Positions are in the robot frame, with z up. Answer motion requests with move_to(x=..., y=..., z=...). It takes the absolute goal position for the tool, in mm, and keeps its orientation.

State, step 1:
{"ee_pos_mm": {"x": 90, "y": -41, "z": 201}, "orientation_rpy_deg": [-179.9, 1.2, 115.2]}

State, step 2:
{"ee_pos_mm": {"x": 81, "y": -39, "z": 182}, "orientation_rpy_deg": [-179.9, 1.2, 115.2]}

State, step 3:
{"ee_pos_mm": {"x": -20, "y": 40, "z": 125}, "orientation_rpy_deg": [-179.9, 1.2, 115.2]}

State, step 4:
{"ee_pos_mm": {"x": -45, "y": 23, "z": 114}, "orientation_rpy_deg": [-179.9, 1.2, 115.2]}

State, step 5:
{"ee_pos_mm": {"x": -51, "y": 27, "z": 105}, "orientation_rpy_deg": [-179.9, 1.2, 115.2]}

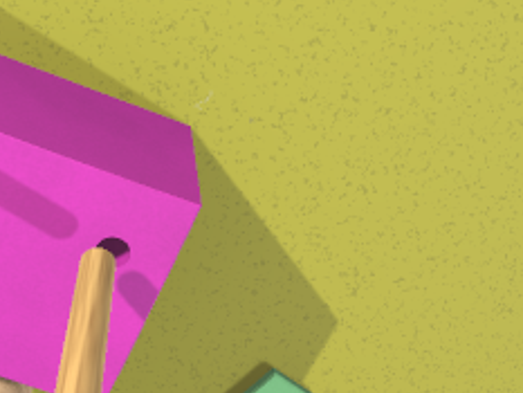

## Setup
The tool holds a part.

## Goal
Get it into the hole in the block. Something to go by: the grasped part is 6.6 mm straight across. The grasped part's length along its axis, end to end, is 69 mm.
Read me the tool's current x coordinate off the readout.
-51
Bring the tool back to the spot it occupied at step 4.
move_to(x=-45, y=23, z=114)
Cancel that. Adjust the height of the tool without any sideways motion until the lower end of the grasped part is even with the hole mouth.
move_to(x=-51, y=27, z=99)
